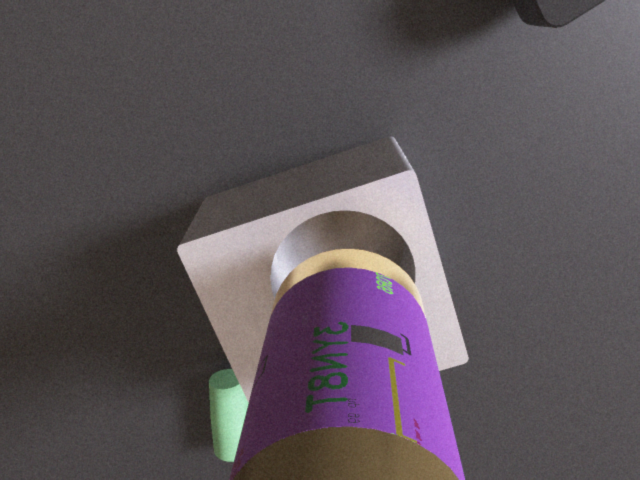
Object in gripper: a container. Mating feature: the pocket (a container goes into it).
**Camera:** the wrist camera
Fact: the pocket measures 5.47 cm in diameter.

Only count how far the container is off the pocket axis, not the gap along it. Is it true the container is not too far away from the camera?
No
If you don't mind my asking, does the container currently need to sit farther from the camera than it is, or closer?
closer
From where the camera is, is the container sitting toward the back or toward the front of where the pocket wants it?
back
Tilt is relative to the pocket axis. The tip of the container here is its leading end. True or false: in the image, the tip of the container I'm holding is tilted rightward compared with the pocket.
True
